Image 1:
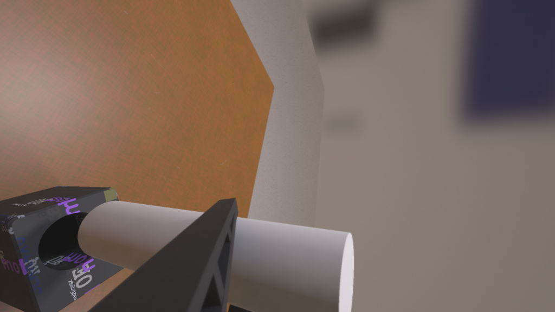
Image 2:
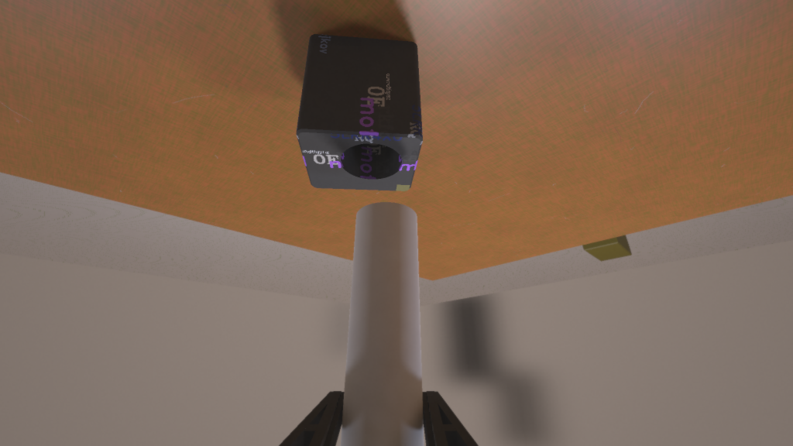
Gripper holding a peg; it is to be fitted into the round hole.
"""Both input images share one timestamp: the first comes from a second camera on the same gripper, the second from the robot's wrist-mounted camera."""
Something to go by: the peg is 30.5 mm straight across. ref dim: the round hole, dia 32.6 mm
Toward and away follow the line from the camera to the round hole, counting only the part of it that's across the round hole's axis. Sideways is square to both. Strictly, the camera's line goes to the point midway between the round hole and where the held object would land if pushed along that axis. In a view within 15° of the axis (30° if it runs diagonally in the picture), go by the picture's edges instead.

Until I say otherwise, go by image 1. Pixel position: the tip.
(111, 228)

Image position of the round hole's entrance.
(75, 240)

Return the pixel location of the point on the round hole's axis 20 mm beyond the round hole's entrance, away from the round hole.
(95, 243)

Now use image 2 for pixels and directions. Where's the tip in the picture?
(386, 217)

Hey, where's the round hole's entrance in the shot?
(371, 162)

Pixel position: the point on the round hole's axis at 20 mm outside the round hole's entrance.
(370, 196)

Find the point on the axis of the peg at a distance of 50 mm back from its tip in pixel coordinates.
(384, 319)

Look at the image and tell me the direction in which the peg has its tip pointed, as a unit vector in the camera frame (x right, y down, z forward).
[0.00, -0.89, 0.46]

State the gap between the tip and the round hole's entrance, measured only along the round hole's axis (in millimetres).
30 mm

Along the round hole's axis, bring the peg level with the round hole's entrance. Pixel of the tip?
(386, 168)

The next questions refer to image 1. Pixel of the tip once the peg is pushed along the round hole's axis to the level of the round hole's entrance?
(79, 224)

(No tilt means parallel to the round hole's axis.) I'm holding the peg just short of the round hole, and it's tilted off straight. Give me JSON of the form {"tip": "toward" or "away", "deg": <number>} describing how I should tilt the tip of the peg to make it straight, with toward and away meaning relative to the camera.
{"tip": "toward", "deg": 2}

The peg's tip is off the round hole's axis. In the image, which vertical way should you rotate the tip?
Down

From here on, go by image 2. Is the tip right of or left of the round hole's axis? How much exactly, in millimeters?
right, 8 mm
